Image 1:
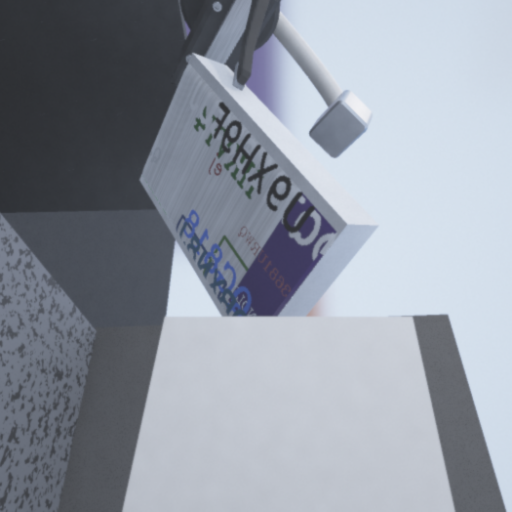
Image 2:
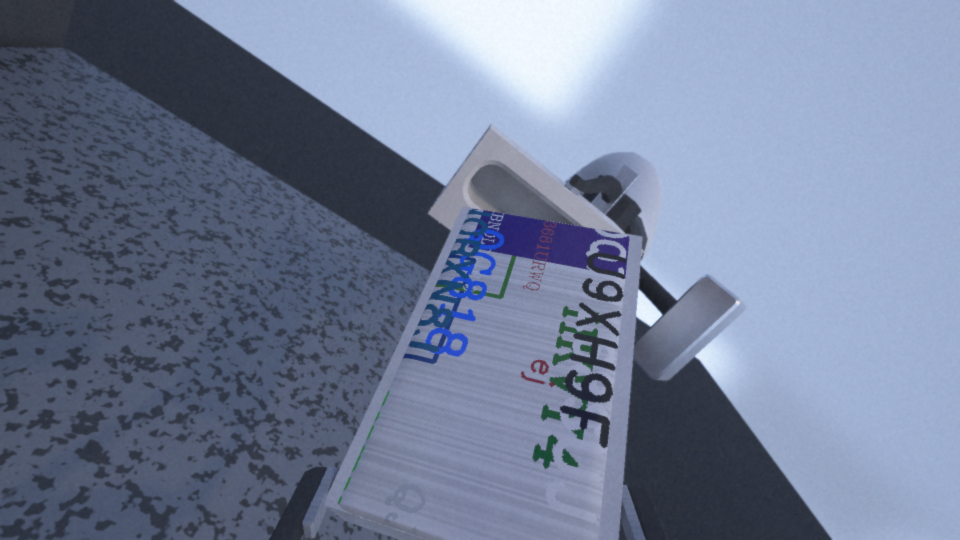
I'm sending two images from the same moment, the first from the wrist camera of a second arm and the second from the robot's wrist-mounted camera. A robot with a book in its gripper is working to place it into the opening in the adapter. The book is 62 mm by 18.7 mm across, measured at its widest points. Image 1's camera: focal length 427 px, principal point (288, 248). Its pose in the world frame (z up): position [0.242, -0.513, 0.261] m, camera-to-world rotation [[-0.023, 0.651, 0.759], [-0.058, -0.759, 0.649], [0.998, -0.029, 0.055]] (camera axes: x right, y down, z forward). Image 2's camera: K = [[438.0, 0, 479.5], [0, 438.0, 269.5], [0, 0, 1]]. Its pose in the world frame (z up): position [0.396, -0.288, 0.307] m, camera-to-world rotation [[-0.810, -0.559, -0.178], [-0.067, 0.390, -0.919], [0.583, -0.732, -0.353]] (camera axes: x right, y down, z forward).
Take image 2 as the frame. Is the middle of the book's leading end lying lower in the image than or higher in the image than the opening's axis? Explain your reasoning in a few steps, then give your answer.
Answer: Leading end at (545, 237), opening at (531, 220)
Gap along the axis ≈ 37.2 mm
Pushed straight in, it lands at (536, 213)
Its miss has a component of 6.5 px up in the image
Scale that way ≈ 2.27 px/mm
Offset = 6.5 / 2.27 = 2.9 mm
So: Higher
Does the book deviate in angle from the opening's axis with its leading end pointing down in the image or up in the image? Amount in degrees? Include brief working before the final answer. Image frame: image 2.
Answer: Leading end at (545, 237)
50 mm back along its center line: (511, 361)
If it were straight, that would be at (567, 294)
The difference has a component of 82.1 px down in the image
At about 3.39 px/mm, that's 82.1 / 3.39 = 24.2 mm
Its rear end leans asin(24.2 / 50) = 29° that way, so its leading end points up in the image
So: 29° up
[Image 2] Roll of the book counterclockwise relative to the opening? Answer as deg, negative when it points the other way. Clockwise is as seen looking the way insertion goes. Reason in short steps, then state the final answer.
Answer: Across its leading end, its midline runs from (462, 223) to (634, 253)
Matched to the opening, that would run from (474, 188) to (609, 282)
So it's rolled about 35° counterclockwise
So: +35
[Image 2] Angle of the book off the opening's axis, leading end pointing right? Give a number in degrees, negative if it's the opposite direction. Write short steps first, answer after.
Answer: Leading end at (545, 237)
50 mm back along its center line: (511, 361)
If it were straight, that would be at (567, 294)
The difference has a component of 48.4 px left
At about 3.82 px/mm, that's 48.4 / 3.82 = 12.7 mm
Its rear end leans asin(12.7 / 50) = 15° that way, so its leading end points right
So: +15
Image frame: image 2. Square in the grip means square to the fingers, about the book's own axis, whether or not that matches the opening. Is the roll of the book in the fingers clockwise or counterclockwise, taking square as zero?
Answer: Counterclockwise
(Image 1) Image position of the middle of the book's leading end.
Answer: (307, 296)
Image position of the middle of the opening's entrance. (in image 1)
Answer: (299, 413)
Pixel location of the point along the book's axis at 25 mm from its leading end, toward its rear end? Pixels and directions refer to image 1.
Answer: (267, 243)
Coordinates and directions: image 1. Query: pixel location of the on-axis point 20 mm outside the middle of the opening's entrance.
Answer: (298, 344)
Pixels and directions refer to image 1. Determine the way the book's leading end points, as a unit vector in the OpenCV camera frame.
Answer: [0.54, 0.69, -0.48]
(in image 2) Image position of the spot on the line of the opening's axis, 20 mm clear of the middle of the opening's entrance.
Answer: (535, 232)
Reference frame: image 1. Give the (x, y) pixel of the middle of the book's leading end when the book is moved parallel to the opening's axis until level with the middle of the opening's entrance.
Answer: (312, 413)
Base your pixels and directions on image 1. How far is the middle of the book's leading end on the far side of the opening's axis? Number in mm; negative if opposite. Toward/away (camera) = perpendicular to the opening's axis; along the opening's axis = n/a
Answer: +0.3
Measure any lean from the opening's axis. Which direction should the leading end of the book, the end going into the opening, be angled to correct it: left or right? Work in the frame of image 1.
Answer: left
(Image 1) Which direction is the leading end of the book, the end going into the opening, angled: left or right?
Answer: right
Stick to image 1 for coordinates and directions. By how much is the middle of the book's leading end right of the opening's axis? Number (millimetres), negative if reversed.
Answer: +3.4
